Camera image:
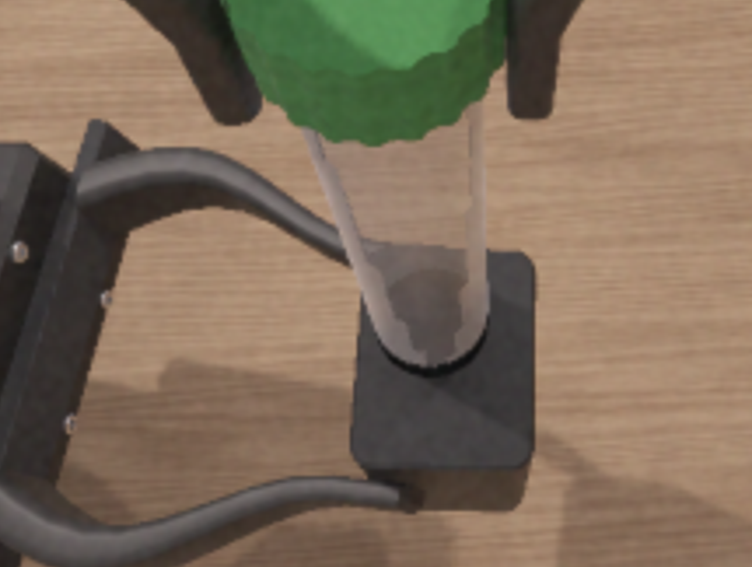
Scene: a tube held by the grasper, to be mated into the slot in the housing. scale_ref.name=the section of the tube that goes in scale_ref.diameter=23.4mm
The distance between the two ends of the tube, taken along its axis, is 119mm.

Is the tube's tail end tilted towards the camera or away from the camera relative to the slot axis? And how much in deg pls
0 deg
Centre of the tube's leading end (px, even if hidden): x=430, y=310
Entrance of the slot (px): x=432, y=322
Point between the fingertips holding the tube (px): x=385, y=78
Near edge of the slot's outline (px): x=441, y=376
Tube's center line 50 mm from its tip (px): x=412, y=216
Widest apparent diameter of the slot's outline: 114 px
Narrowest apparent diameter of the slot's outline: 108 px
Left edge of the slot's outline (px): x=376, y=332
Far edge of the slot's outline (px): x=423, y=269
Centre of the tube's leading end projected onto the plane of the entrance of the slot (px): x=432, y=321
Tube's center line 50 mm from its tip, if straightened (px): x=413, y=216
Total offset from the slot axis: 0.1 mm
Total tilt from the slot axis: 0 deg
